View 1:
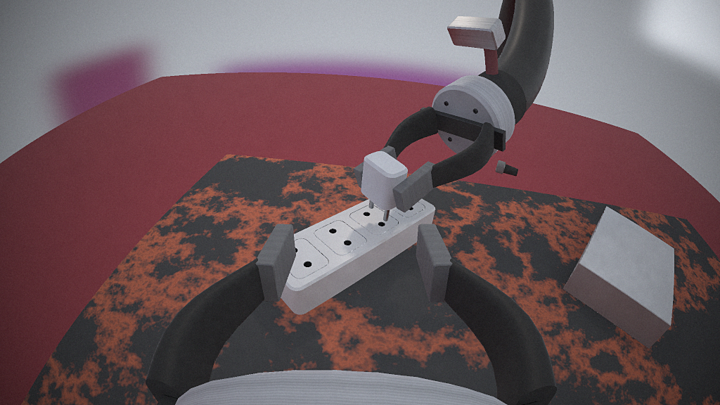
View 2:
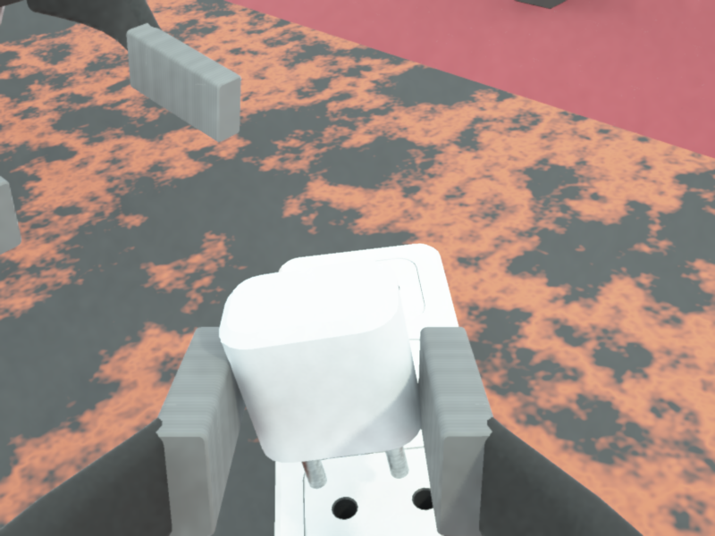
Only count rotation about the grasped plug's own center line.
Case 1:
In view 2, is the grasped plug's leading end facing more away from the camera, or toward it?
away
